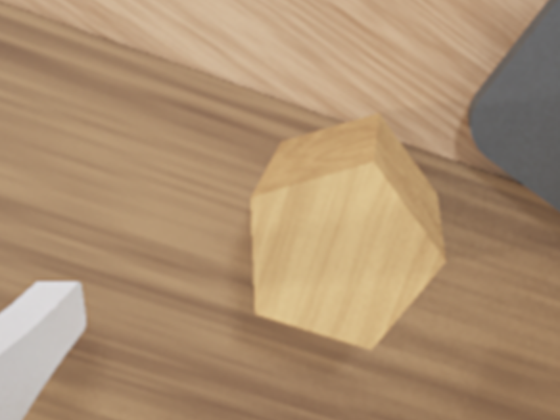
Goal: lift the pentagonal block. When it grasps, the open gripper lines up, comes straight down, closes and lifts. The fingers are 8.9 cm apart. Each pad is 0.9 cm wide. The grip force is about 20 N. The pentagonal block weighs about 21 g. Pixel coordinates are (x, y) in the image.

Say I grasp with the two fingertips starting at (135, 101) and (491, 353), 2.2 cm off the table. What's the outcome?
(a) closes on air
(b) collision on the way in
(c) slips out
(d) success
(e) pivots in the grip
d
